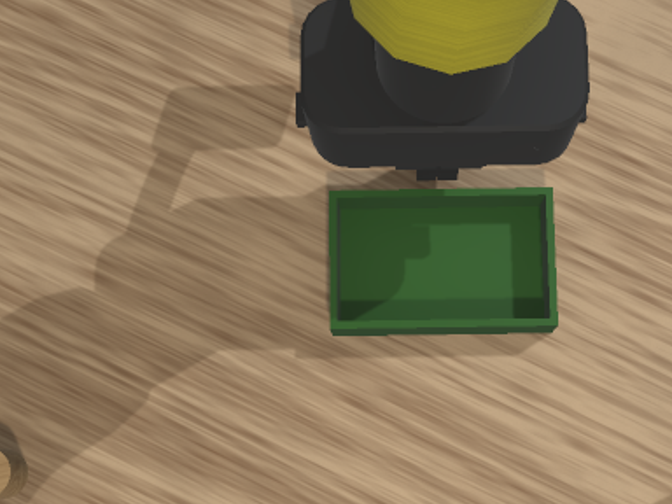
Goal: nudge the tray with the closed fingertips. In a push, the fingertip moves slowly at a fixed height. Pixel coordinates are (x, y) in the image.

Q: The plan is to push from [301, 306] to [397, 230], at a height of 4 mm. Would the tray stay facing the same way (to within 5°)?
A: No.

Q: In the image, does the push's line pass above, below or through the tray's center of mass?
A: Above it

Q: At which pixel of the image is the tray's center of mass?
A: [441, 264]

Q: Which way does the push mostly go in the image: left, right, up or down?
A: right
